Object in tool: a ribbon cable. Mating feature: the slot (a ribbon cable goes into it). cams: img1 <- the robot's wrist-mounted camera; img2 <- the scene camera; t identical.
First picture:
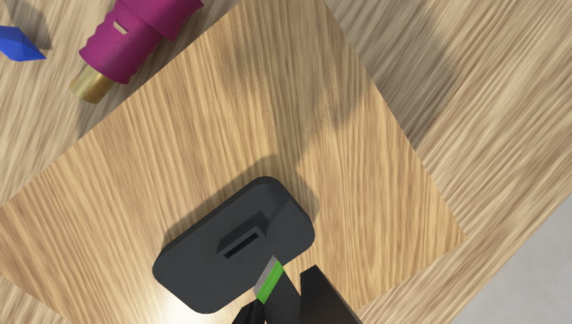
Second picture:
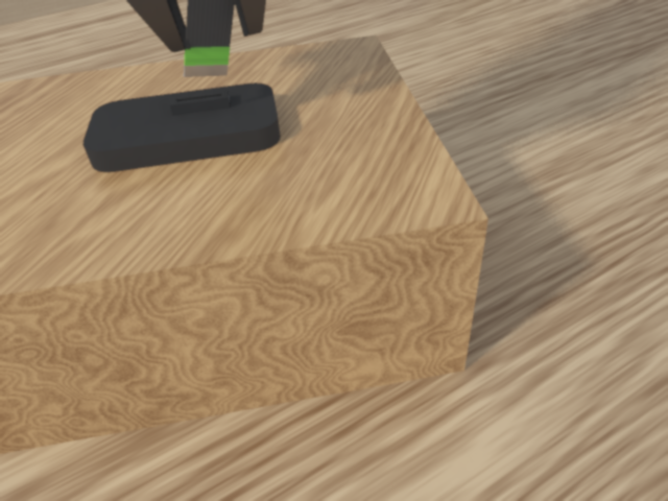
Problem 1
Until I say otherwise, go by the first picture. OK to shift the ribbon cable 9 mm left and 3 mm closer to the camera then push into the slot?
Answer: No. Tilt the ribbon cable's back end 16 deg left and 6 deg farther from the camera, pivoting on its tip. Roll it 18 deg clockwise, as seen from its back end. Then make that move, and slide it straight in.
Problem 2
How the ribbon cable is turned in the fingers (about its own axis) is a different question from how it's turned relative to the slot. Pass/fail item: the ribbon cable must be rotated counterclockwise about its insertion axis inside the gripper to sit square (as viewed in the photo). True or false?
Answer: False
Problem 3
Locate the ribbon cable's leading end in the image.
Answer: (263, 272)
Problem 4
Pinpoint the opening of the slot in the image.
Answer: (241, 245)
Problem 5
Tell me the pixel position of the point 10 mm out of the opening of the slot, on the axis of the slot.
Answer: (239, 263)
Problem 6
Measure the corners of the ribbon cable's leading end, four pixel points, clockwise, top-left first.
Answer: (273, 254), (275, 255), (254, 290), (252, 289)
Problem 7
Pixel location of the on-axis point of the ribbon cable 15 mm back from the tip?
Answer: (278, 301)
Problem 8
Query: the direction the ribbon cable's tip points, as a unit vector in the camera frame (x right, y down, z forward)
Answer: [-0.37, -0.21, 0.91]
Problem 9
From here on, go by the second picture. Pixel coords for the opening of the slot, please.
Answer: (199, 97)
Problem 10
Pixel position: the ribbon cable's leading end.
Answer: (205, 75)
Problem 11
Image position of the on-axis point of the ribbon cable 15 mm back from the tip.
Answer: (209, 31)
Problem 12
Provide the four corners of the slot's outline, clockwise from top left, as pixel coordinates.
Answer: (176, 98), (221, 92), (221, 95), (176, 101)
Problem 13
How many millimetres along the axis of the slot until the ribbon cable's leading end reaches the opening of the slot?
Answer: 11 mm
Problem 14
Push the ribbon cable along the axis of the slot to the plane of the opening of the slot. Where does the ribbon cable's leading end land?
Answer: (212, 106)
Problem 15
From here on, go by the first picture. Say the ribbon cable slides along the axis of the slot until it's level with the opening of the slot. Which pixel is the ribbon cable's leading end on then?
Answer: (263, 253)
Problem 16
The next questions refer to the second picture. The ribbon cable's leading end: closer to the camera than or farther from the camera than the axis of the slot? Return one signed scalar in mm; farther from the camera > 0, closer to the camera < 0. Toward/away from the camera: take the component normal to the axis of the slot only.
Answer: -9
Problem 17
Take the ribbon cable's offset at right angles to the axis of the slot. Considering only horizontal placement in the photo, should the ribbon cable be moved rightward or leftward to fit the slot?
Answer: It should be moved leftward.
